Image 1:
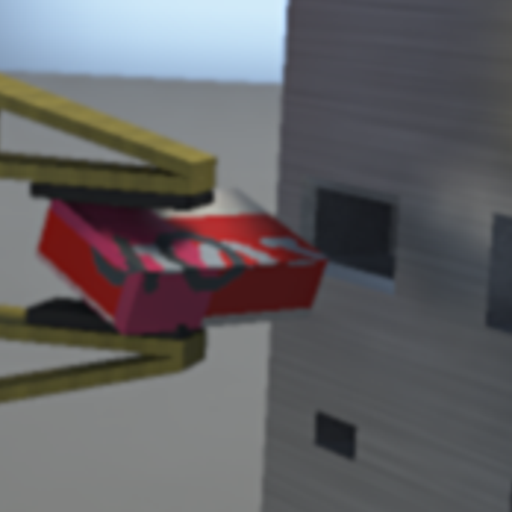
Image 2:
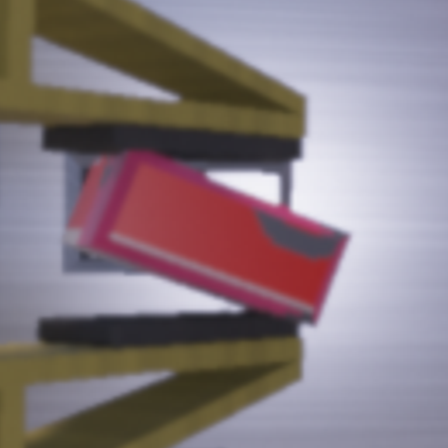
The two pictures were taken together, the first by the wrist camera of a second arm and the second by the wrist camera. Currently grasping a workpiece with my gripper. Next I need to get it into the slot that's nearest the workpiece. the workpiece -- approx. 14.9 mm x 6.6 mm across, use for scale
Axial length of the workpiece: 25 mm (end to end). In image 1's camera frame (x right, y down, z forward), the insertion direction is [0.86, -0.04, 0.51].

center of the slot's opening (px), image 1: (346, 232)
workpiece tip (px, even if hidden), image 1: (279, 251)
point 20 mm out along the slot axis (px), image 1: (171, 238)
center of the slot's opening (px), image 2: (180, 215)
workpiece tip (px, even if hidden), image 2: (171, 237)
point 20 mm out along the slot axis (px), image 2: (166, 214)
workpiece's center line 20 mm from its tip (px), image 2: (216, 238)
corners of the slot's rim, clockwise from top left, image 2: (79, 167), (280, 171), (278, 262), (77, 260)
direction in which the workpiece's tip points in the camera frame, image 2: [-0.42, 0.02, 0.91]
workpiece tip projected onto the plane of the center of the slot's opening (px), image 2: (176, 236)
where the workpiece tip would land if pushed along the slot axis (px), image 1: (344, 249)

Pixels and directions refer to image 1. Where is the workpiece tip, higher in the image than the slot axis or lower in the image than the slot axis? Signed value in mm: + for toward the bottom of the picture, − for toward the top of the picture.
+1.7

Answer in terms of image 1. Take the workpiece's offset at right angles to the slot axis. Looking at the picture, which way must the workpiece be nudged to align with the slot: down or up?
Up

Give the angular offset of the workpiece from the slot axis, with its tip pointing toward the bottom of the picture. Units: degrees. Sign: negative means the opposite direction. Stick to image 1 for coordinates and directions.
-1

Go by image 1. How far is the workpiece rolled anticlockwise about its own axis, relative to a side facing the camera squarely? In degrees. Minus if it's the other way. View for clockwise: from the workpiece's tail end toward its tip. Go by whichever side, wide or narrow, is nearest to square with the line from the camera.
-31

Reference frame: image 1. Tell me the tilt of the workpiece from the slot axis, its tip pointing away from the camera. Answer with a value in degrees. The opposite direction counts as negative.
+11

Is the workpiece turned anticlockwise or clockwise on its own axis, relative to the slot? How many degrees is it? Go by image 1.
clockwise, 20°

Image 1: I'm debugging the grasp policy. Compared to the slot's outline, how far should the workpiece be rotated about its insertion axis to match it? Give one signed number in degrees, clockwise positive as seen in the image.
-20°

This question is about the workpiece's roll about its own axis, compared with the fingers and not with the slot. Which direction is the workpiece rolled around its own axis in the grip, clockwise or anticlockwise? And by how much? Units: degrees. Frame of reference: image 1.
clockwise, 20°

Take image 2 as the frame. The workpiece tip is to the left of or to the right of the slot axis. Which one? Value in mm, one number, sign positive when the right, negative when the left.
-0.3
